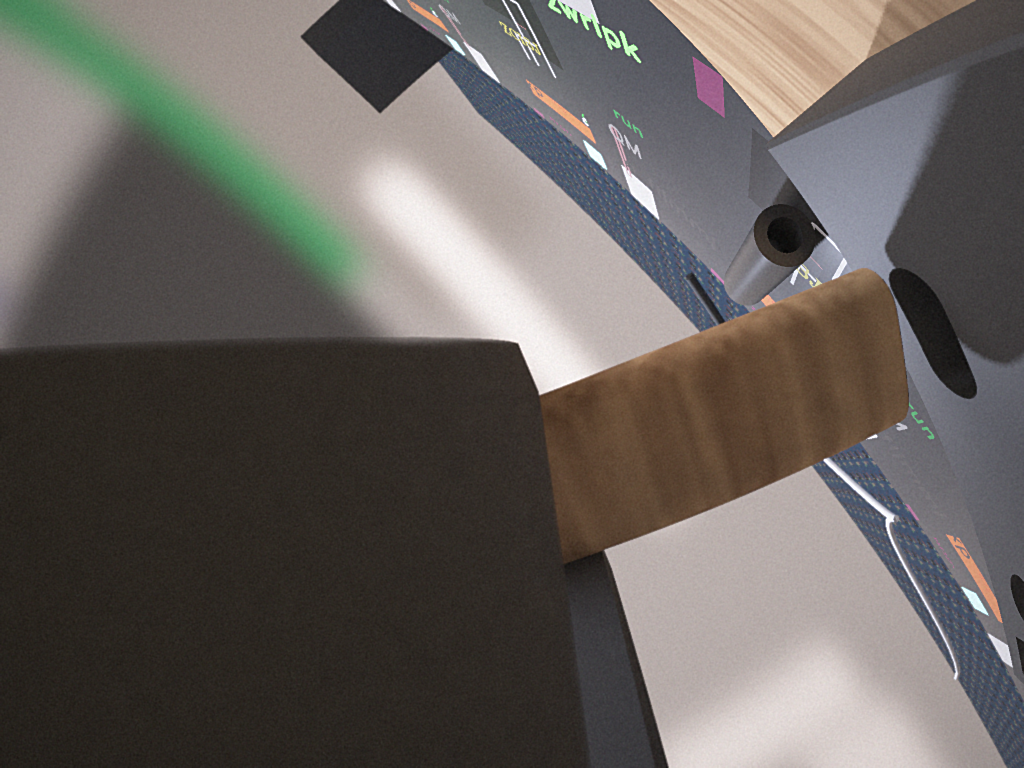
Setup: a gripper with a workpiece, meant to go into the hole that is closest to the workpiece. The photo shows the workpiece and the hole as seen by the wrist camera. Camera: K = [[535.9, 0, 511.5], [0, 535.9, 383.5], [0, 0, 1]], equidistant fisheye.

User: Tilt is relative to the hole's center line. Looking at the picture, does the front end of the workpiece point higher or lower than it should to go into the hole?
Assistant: lower

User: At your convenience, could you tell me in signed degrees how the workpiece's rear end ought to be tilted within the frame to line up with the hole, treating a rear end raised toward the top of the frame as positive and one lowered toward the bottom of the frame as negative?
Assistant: -16°

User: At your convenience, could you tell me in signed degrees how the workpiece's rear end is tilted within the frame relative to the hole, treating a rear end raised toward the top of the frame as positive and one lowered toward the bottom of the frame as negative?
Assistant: +16°

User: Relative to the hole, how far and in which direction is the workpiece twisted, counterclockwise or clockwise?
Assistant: It's twisted 4° clockwise.

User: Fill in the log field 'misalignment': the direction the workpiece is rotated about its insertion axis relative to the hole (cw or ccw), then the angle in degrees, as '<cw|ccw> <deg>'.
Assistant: cw 4

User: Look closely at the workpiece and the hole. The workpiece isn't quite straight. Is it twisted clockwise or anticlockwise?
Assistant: clockwise

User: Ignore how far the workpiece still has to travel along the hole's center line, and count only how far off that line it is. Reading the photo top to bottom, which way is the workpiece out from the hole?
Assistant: Toward the top

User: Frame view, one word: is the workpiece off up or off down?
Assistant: up

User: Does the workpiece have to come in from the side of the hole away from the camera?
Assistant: Yes

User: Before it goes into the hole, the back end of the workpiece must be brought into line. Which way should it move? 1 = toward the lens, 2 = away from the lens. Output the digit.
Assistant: 2

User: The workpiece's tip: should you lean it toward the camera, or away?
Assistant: toward
